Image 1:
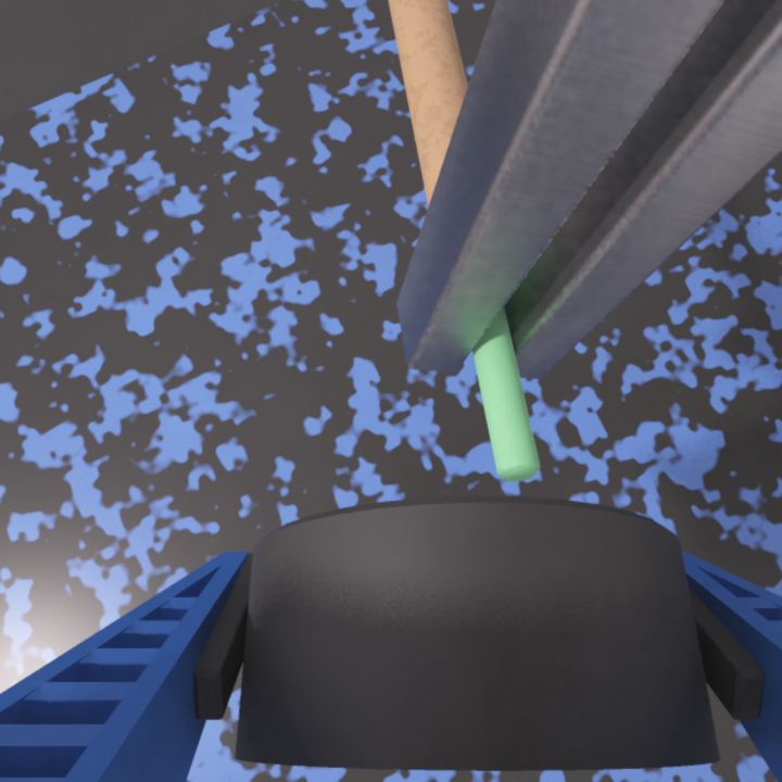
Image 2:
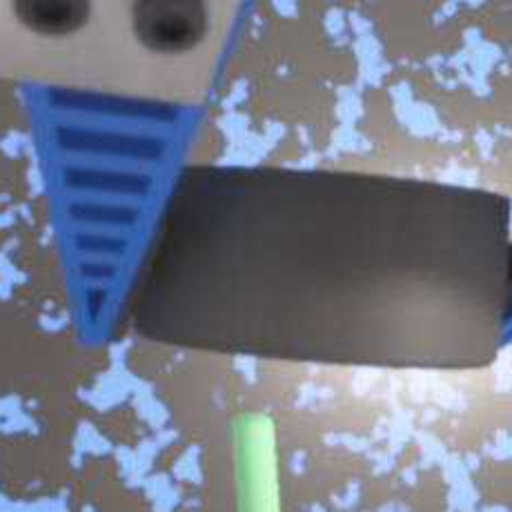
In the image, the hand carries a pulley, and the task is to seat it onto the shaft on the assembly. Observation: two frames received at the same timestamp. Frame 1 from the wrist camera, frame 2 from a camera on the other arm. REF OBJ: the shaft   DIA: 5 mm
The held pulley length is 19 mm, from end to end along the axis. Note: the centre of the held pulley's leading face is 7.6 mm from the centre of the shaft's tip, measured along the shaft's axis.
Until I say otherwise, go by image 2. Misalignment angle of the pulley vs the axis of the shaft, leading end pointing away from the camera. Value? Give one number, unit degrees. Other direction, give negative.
1

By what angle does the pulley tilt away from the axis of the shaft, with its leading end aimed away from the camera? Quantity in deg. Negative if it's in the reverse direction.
1

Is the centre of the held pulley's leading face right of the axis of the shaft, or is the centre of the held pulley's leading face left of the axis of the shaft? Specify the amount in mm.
8.2 mm right

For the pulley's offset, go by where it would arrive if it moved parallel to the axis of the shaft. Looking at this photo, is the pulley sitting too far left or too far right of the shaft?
It's sitting too far right.

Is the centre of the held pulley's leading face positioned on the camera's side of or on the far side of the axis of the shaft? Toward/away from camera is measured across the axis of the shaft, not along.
Far side
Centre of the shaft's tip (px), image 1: (520, 478)
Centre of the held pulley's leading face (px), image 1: (460, 554)
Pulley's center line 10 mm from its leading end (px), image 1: (464, 651)
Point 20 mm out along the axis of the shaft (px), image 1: (560, 663)
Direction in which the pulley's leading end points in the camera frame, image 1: [0.00, -0.90, 0.43]
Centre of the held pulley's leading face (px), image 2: (312, 346)
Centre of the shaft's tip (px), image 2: (251, 414)
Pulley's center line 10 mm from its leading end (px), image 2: (319, 266)
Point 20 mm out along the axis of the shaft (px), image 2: (238, 250)
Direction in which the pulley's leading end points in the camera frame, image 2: [-0.08, 1.00, 0.05]
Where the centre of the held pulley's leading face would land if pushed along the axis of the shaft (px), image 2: (317, 407)
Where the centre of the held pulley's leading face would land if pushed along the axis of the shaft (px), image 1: (448, 486)
